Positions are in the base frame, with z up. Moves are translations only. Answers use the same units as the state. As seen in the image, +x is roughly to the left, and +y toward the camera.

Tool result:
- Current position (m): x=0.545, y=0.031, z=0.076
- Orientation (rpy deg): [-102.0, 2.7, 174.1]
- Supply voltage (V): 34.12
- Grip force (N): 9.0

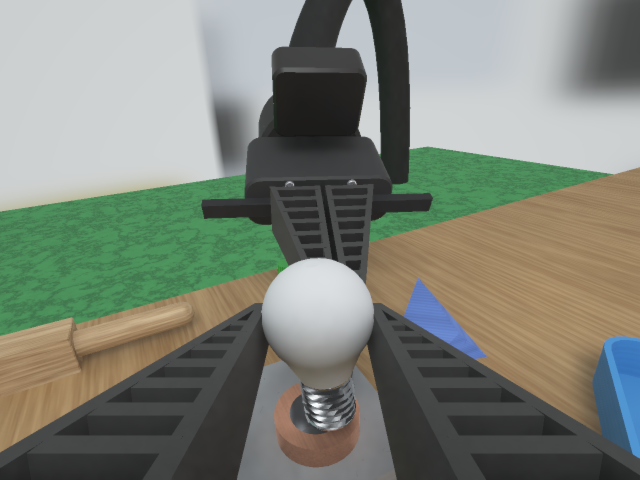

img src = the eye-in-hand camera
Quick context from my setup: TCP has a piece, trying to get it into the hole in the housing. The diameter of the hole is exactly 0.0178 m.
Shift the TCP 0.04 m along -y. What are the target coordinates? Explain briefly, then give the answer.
Now at x=0.545, y=0.031, z=0.076
Move by x=0.000, y=-0.040, z=0.000
x: 0.545 + 0.000 = 0.545
y: 0.031 - 0.040 = -0.009
z: 0.076 + 0.000 = 0.076
Answer: x=0.545, y=-0.009, z=0.076
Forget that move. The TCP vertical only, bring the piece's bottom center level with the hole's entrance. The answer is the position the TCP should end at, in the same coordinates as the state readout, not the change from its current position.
x=0.545, y=0.031, z=0.075
